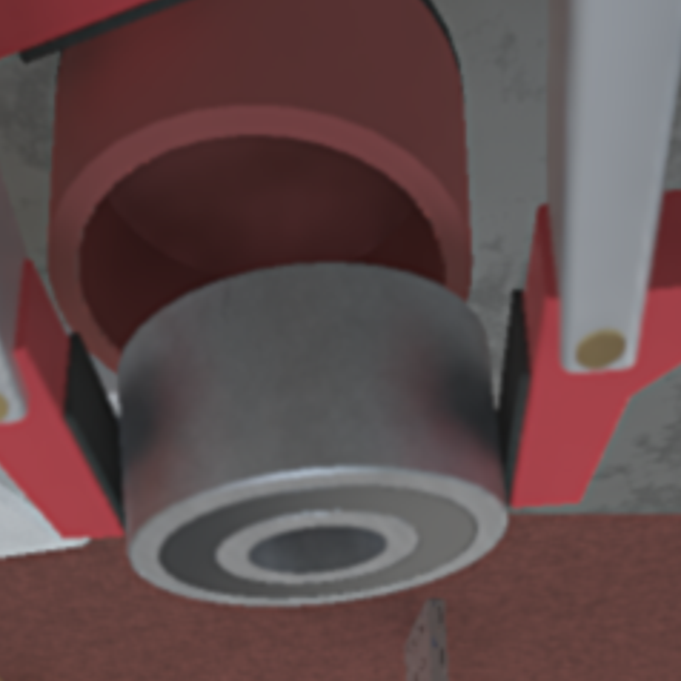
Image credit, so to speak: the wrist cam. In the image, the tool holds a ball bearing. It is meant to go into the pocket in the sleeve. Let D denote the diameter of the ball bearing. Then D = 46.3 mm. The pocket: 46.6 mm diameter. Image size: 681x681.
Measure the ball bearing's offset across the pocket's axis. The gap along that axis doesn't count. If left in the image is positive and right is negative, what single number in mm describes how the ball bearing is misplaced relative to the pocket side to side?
-5 mm

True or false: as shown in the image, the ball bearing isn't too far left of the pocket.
True

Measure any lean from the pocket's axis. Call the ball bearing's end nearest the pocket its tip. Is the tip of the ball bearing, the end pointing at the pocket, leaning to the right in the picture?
No

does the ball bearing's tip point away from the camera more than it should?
no

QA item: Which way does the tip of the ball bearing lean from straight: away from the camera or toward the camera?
The tip leans 6.2° toward the camera.

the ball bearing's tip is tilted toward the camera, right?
yes
